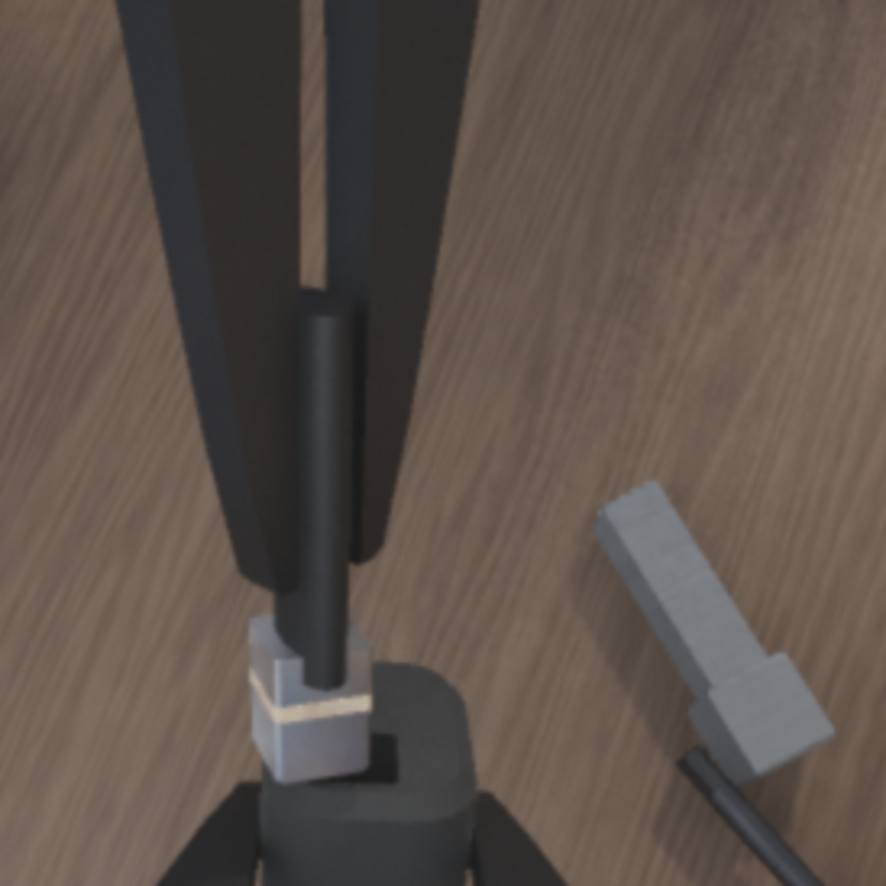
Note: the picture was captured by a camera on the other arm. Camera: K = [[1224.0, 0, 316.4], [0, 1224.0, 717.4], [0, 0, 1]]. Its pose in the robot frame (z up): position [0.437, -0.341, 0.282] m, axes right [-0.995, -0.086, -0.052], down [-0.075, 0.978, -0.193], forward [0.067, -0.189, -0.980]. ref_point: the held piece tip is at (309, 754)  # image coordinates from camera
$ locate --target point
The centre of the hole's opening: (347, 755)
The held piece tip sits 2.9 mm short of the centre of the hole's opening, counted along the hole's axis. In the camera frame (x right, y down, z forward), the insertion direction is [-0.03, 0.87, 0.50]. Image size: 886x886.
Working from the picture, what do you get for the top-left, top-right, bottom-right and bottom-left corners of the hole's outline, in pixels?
(300, 728), (395, 732), (398, 784), (295, 779)
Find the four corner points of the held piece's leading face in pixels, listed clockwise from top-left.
(253, 738), (338, 725), (368, 770), (278, 785)
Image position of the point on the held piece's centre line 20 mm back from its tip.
(309, 581)
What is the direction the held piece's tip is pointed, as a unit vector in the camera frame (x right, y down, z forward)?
[0.00, 0.87, 0.49]
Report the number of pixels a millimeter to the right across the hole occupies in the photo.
9.0
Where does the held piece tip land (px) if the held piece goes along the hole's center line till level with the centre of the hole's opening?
(309, 776)
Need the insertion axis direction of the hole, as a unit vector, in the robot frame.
[0.00, 0.76, -0.65]
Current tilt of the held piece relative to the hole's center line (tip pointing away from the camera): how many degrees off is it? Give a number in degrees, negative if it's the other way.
0
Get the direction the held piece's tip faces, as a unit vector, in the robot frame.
[-0.03, 0.76, -0.65]
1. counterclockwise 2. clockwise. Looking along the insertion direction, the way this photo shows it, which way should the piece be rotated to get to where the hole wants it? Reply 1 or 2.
2
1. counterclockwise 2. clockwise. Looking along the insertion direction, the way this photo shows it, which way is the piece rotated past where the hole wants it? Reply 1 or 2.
1
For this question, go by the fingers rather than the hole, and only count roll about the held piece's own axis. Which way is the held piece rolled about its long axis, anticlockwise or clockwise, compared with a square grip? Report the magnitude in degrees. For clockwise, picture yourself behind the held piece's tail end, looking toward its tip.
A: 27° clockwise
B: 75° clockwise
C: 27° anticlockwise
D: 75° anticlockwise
A
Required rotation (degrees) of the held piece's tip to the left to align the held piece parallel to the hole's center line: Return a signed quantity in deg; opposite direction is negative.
2
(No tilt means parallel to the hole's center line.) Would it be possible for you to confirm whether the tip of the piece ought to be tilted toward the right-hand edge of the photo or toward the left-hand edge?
It ought to be tilted toward the left-hand edge.
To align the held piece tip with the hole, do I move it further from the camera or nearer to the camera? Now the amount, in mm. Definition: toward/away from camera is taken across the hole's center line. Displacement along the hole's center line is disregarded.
Further, 5 mm
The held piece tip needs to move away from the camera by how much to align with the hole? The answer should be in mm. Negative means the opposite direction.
5
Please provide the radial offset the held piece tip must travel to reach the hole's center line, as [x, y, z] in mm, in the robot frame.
[-3.8, -3.2, -3.8]
